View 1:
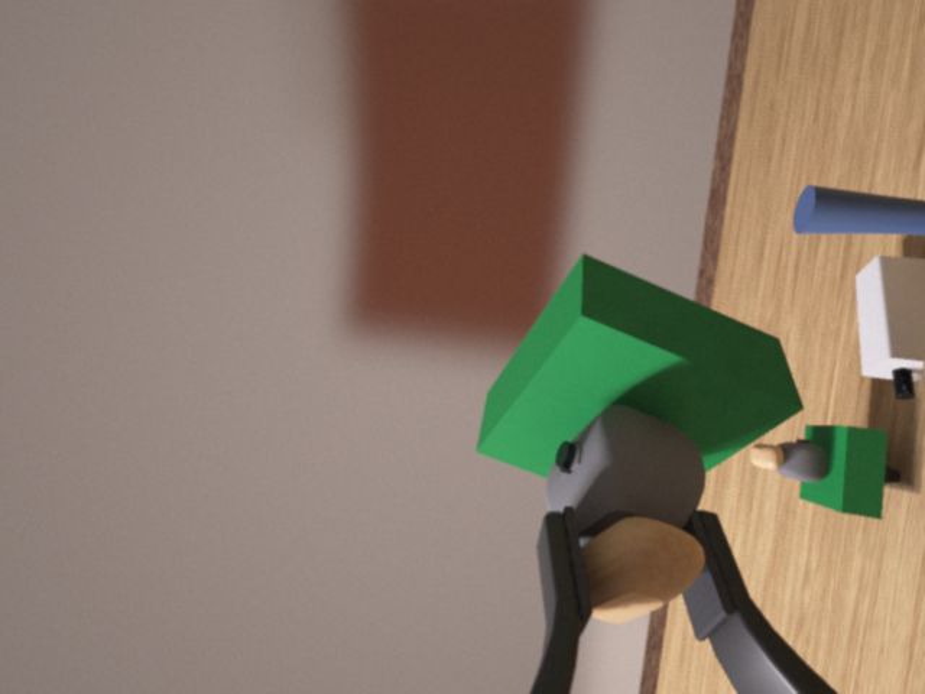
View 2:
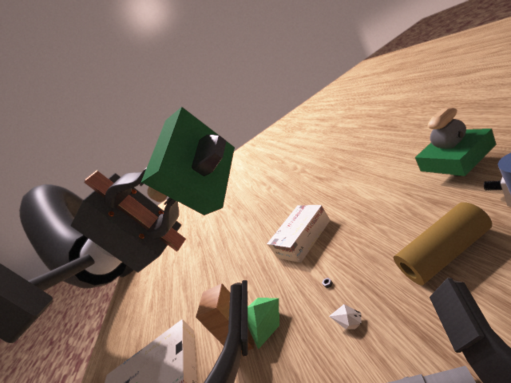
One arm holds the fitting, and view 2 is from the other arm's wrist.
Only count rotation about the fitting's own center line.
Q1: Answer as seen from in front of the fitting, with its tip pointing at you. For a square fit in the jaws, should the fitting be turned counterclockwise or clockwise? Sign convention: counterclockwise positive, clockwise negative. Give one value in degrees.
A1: -20
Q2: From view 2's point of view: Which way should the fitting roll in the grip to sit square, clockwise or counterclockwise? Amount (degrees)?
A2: clockwise, 20°
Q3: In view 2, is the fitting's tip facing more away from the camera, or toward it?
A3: toward
